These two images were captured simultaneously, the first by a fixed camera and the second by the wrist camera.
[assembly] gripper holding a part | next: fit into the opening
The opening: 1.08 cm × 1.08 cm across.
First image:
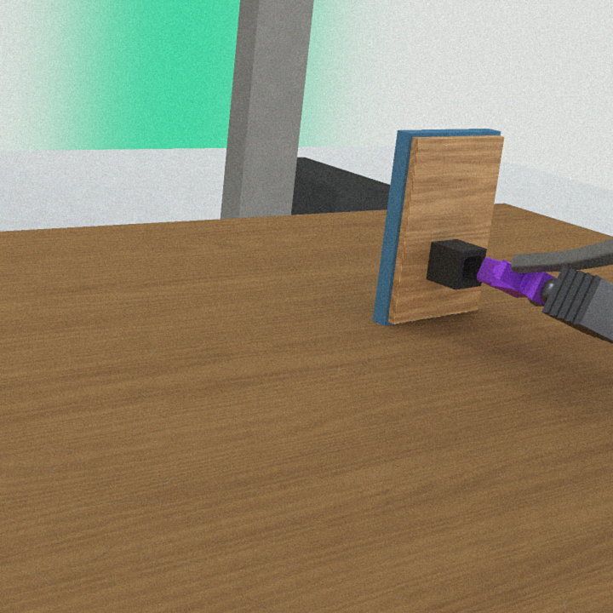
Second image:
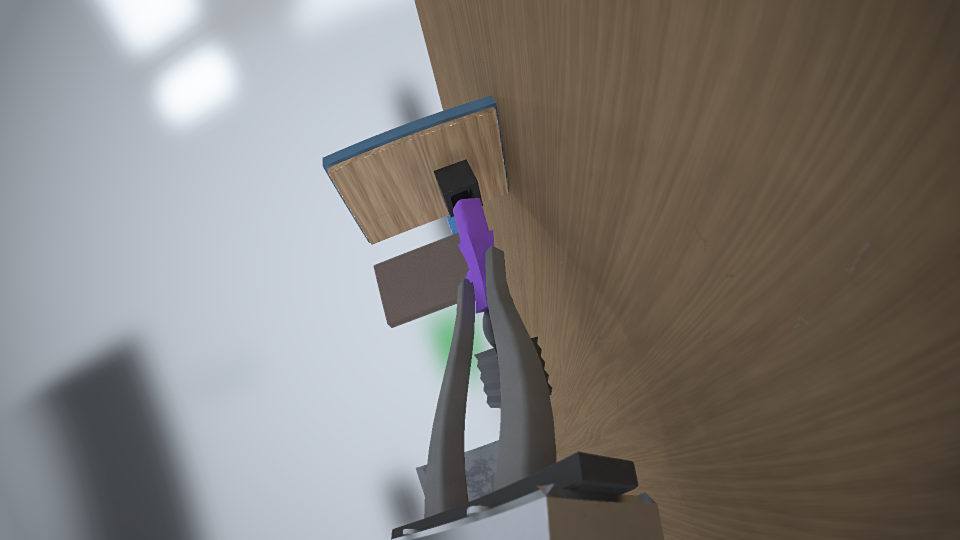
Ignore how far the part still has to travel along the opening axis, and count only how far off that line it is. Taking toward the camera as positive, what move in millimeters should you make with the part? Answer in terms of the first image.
4 mm
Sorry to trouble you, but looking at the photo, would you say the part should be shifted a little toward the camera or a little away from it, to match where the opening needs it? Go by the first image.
toward
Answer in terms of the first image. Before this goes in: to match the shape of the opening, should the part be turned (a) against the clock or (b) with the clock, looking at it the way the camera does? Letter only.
a
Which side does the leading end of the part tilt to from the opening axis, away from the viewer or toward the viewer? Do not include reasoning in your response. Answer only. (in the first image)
away
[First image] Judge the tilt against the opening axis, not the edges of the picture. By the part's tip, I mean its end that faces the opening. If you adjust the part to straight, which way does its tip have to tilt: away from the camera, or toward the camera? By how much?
Toward the camera, 21 degrees
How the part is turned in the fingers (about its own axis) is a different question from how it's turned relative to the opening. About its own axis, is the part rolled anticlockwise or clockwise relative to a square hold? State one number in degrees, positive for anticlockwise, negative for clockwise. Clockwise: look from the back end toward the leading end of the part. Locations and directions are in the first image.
+22
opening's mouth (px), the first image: (471, 269)
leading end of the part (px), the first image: (489, 272)
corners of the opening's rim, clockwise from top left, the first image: (464, 257), (482, 255), (478, 281), (461, 283)
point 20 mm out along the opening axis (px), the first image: (509, 282)
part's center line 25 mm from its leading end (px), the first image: (522, 282)
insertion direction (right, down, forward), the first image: [-0.66, -0.28, 0.70]
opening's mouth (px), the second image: (464, 200)
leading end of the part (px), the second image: (466, 204)
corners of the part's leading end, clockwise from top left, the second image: (458, 199), (480, 197), (472, 208), (452, 210)
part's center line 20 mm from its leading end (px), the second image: (478, 247)
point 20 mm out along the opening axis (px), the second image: (478, 232)
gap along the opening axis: 6 mm
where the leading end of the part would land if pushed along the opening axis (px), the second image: (461, 194)
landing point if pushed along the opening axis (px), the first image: (478, 268)
